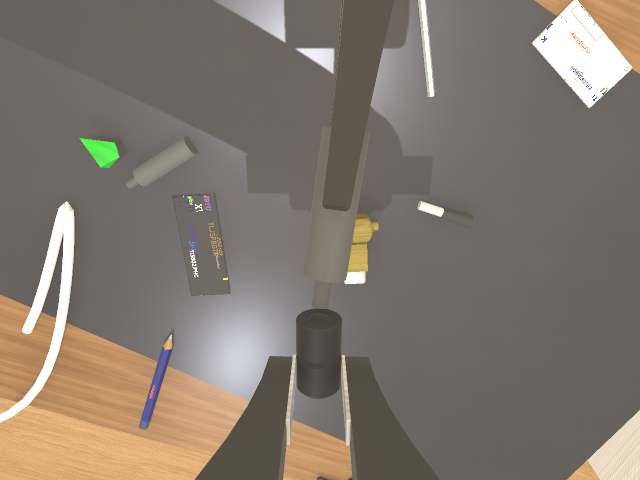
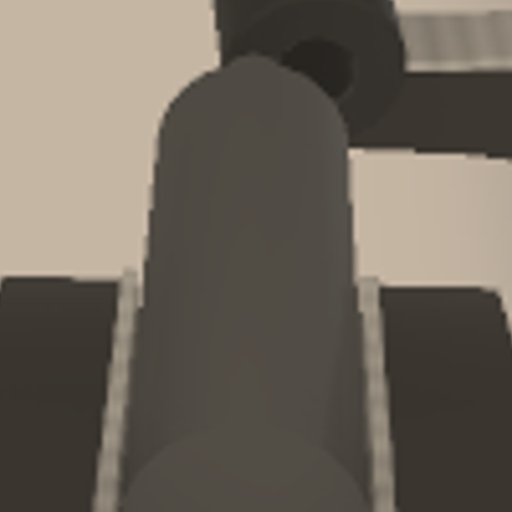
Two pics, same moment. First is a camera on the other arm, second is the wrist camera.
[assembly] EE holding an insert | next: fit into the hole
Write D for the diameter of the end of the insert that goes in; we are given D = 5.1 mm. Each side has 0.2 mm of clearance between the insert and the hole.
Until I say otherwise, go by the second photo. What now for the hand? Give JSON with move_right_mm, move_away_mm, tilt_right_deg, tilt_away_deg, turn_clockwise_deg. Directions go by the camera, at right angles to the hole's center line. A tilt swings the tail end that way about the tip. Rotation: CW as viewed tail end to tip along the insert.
{"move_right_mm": 4.5, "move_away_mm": 1.0, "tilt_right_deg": 4, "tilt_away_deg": 8, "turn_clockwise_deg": 0}

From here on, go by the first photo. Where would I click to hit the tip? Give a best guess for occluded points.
(320, 306)

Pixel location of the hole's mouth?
(319, 318)

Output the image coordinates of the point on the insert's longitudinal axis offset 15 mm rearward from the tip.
(327, 257)

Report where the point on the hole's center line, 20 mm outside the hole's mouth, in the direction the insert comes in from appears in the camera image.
(319, 252)

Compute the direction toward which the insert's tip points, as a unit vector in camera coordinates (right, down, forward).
[-0.14, 0.96, 0.22]

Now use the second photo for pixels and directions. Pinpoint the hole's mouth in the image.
(316, 74)

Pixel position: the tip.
(253, 86)

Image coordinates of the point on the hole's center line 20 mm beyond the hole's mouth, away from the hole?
(349, 246)

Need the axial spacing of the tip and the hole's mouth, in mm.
1.6

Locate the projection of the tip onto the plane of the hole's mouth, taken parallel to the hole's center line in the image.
(252, 73)

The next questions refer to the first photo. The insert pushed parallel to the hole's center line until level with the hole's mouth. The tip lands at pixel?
(320, 310)

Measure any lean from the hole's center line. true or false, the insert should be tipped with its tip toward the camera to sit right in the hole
false
